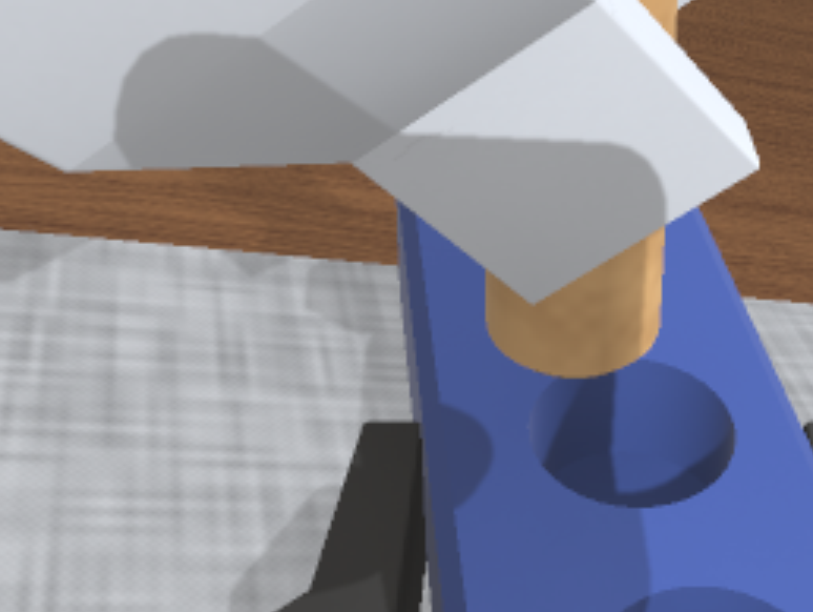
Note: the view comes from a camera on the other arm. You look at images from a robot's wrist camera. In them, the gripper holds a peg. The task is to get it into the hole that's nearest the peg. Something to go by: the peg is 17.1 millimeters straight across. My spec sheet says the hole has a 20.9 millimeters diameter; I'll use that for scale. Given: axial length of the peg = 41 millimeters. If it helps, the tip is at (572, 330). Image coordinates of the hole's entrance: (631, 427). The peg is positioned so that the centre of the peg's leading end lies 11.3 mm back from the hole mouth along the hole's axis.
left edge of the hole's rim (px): (528, 422)
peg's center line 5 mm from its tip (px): (573, 289)
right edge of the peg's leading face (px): (642, 334)
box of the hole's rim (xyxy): [528, 358, 735, 507]
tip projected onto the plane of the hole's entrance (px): (570, 420)

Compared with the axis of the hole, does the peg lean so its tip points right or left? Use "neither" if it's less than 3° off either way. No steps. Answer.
neither

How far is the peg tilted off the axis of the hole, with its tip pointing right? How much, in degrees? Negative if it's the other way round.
0.0
